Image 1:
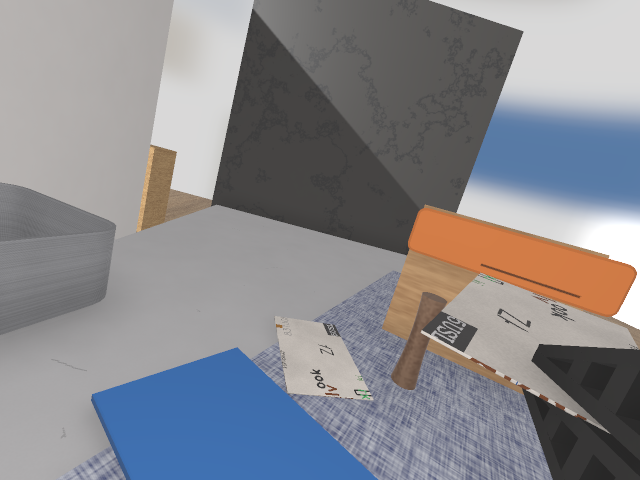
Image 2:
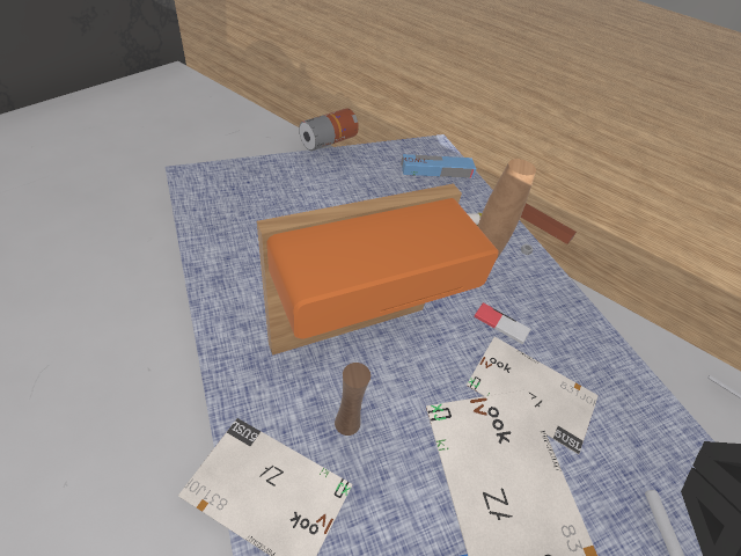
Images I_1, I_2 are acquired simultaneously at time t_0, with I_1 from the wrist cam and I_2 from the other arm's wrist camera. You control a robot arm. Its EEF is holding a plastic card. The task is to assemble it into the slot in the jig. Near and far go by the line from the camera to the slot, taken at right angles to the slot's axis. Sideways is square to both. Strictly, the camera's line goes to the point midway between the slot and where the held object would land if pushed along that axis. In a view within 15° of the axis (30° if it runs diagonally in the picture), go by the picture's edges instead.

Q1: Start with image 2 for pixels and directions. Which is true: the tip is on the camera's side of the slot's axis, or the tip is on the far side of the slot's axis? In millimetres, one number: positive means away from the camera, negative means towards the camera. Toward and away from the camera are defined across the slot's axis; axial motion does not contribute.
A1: -4.7
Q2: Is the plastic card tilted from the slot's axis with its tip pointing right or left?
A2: right
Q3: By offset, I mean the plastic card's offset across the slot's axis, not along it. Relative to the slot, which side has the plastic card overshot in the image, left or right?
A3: Left
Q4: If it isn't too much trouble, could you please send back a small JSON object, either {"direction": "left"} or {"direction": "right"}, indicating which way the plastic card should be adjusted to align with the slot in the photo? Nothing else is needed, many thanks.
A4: {"direction": "right"}
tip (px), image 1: (545, 298)
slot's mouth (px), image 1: (527, 280)
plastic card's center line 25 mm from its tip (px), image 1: (543, 314)
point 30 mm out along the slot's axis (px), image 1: (539, 290)
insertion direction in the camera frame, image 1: [0.44, -0.06, 0.90]
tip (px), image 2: (477, 397)
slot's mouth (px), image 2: (423, 299)
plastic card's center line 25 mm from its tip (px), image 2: (496, 450)
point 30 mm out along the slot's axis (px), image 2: (449, 340)
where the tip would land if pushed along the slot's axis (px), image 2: (415, 298)
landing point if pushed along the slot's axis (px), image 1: (519, 273)
